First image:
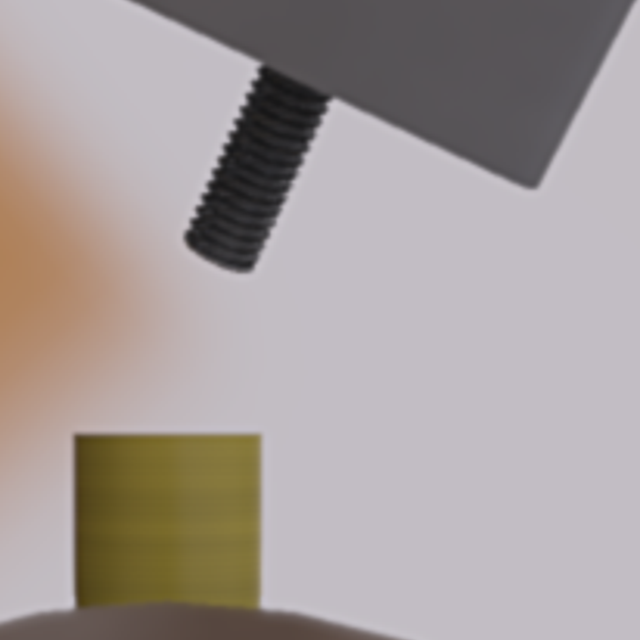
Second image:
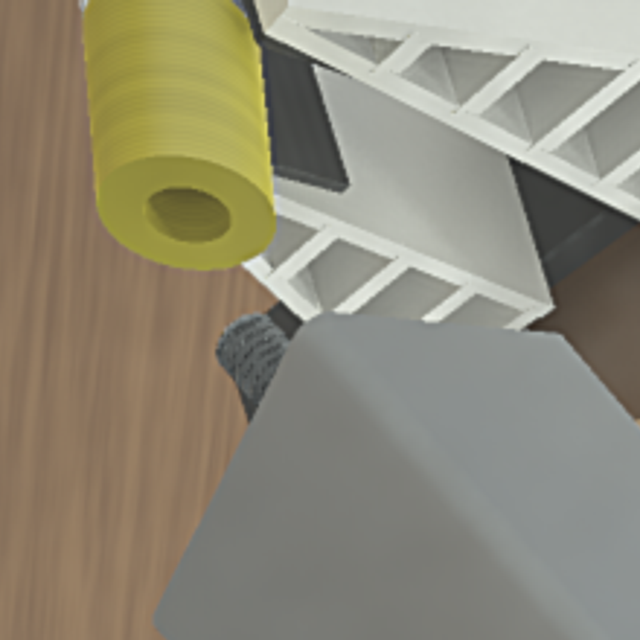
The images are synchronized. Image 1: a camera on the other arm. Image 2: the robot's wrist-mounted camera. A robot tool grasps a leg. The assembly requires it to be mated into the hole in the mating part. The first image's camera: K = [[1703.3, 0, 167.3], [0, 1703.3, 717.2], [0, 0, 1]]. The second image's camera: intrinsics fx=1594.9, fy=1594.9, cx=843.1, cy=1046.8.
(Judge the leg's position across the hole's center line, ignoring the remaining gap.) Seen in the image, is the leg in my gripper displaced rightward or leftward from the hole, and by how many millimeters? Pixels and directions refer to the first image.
Rightward, 3.7 mm
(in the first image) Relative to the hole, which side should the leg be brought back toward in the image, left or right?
Left
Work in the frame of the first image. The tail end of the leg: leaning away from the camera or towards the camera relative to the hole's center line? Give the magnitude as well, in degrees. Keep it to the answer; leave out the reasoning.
24° towards
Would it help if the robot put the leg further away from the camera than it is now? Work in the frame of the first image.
Yes
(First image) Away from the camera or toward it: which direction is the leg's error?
Toward the camera.
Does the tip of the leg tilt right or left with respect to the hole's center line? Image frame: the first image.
Left
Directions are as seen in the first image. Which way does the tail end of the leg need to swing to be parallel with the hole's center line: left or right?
Left
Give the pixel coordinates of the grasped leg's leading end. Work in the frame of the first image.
(217, 254)
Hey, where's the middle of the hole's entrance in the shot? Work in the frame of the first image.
(167, 434)
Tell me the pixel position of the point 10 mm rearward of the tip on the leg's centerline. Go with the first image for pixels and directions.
(276, 126)
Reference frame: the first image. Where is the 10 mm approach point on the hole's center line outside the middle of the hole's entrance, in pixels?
(167, 298)
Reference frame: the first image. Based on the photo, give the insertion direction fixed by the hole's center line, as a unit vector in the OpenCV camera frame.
[0.00, 0.99, 0.16]
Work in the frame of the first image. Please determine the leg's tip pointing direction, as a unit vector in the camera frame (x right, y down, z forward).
[-0.40, 0.77, 0.50]
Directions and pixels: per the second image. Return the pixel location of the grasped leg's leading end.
(244, 340)
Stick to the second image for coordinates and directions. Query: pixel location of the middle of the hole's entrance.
(188, 215)
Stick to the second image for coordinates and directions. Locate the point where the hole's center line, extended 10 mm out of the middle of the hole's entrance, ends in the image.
(197, 320)
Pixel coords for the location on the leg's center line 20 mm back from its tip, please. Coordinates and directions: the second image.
(394, 511)
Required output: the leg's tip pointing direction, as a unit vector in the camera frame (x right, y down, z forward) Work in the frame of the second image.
[-0.66, -0.75, 0.07]
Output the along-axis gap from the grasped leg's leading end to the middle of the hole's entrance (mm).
13.0
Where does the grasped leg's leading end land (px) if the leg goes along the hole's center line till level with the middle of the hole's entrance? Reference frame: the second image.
(231, 202)
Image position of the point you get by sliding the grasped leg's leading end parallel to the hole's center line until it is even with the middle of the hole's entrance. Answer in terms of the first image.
(217, 434)
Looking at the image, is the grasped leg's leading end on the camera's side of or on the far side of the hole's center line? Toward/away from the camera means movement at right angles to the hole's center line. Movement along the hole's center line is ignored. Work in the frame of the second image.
Camera's side
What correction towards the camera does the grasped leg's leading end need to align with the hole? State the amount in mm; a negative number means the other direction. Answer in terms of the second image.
-2.1
